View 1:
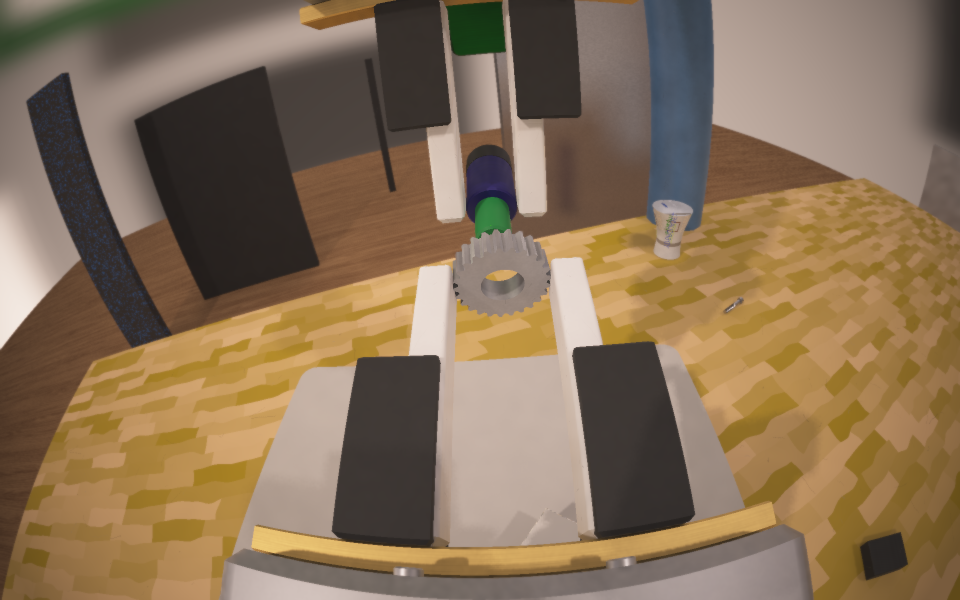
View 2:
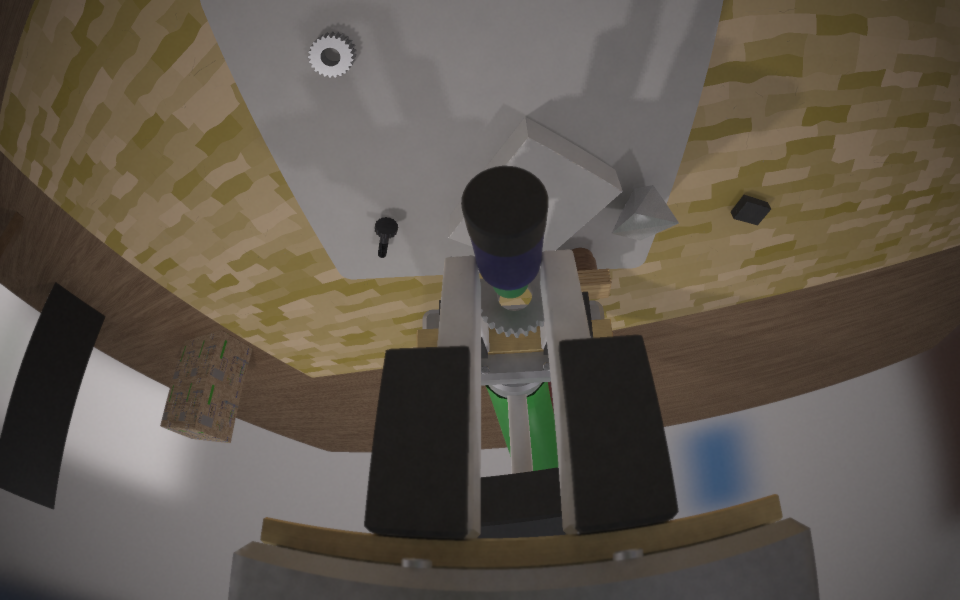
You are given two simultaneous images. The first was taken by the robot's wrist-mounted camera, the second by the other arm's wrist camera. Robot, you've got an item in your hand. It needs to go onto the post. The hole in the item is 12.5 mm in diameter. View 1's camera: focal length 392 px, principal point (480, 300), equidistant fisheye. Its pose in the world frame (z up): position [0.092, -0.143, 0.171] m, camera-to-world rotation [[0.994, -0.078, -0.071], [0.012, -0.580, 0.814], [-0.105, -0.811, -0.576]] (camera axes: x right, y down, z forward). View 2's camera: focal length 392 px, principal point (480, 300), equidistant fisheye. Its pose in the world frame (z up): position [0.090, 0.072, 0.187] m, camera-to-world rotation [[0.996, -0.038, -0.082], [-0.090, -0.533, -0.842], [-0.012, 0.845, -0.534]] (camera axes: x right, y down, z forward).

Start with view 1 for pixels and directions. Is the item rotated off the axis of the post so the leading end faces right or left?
Left
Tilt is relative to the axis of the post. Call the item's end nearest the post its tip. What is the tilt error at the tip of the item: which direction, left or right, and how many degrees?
Left, 3.2°
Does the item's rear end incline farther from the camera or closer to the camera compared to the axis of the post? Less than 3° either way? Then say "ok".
ok
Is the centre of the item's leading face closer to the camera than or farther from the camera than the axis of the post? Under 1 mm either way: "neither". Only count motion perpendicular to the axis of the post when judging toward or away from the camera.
neither
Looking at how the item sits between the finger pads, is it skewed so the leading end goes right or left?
Left
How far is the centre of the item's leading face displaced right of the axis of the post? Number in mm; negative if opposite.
1.2
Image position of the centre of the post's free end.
(494, 241)
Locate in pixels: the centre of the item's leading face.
(499, 266)
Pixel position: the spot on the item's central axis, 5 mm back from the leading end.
(501, 278)
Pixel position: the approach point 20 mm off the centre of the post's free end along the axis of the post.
(497, 288)
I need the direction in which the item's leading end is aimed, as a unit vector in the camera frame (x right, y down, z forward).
[-0.07, -0.75, 0.66]
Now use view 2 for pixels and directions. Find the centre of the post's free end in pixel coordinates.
(510, 281)
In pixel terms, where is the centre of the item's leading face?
(514, 293)
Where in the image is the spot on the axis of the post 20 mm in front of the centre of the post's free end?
(511, 300)
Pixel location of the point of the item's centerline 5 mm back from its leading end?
(515, 298)
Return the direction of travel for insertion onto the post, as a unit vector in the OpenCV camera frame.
[-0.09, -0.31, -0.95]
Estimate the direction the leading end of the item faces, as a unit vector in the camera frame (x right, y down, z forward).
[-0.15, -0.31, -0.94]
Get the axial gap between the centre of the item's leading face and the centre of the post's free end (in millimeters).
11.5 mm
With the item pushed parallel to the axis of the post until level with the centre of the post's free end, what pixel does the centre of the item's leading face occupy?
(514, 282)
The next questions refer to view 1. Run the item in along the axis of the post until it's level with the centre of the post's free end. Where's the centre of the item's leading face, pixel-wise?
(497, 240)
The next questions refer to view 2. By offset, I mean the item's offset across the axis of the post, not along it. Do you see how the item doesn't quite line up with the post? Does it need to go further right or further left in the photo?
It needs to go further left.
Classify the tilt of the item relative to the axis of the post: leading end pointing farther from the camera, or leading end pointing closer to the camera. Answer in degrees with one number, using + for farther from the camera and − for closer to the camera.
0.5
